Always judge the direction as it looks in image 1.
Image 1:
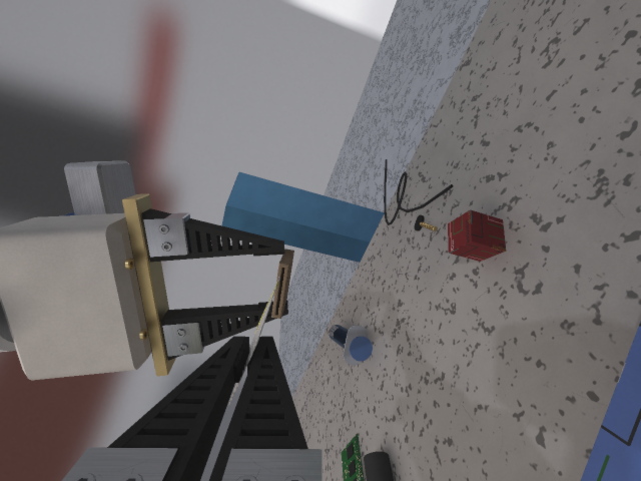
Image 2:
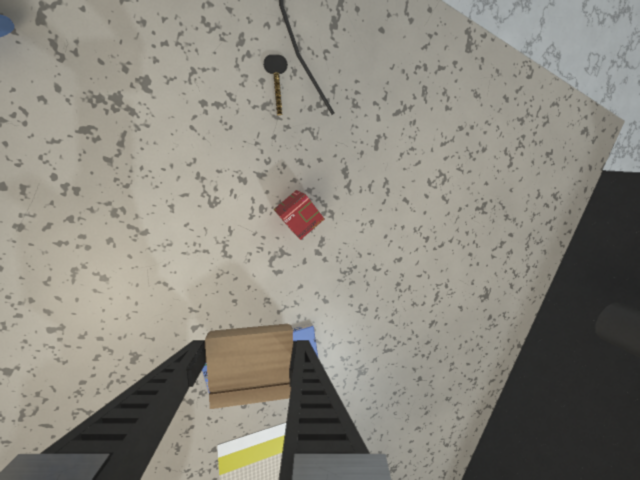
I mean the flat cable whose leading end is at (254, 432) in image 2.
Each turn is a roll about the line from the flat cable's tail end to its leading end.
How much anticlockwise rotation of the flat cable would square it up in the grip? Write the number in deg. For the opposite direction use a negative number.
24

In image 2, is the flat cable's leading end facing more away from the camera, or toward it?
Toward

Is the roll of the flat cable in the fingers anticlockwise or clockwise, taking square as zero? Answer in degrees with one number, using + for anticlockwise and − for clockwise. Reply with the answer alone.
-24
